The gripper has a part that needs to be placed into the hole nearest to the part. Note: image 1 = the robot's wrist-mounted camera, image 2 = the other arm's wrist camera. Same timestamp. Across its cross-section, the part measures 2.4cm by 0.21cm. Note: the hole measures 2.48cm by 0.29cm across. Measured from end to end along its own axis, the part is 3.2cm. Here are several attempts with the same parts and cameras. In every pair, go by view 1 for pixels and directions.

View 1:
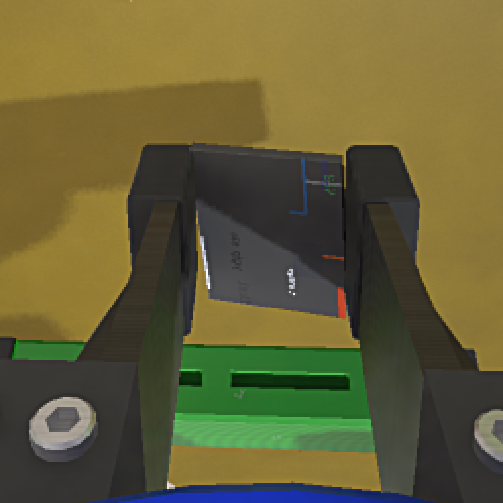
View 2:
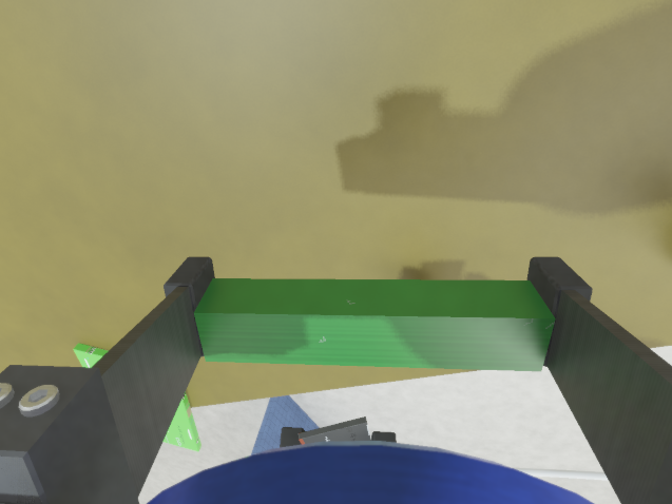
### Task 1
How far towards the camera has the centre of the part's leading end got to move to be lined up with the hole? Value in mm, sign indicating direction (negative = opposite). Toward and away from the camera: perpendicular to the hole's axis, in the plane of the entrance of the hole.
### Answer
-0.5
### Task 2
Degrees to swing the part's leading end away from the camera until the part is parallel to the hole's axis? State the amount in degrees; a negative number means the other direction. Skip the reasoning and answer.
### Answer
19
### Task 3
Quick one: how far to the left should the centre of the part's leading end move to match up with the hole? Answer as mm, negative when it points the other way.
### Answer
-3.3
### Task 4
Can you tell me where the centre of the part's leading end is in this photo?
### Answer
[277, 305]

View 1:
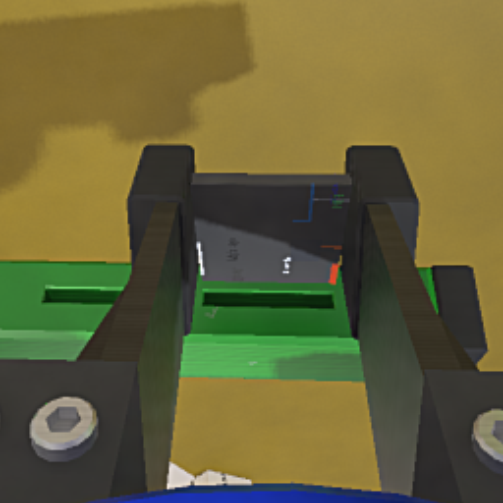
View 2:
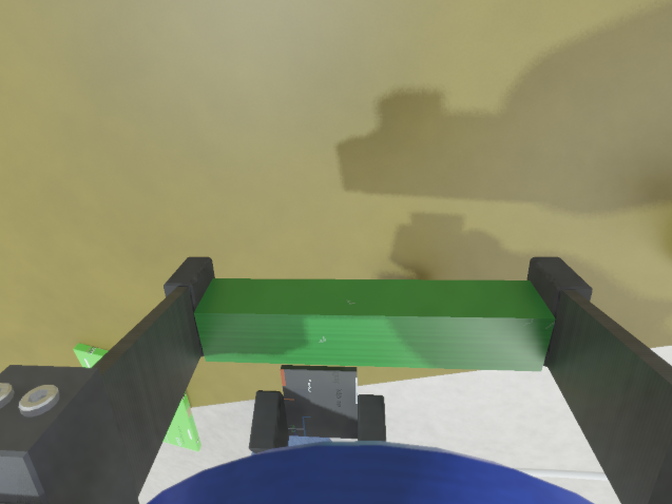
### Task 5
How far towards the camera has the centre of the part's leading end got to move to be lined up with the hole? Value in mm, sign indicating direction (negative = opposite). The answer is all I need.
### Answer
0.0
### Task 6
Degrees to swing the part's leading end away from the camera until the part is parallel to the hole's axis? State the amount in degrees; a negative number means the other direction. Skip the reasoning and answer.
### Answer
0
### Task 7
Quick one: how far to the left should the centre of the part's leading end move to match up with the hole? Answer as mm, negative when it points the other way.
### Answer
0.0
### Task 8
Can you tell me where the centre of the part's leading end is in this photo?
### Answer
[268, 277]
